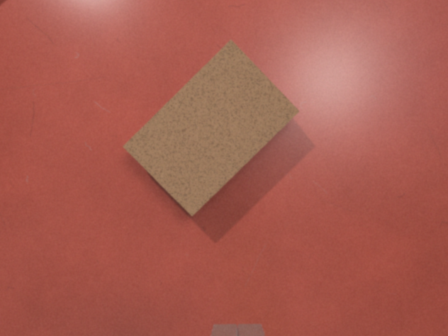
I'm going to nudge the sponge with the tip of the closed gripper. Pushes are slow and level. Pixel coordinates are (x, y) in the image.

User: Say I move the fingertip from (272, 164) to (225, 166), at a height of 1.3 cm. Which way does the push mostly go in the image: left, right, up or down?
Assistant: left

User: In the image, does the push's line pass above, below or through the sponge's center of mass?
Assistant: Below it

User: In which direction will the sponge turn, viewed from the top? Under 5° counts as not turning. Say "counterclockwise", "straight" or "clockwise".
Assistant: clockwise
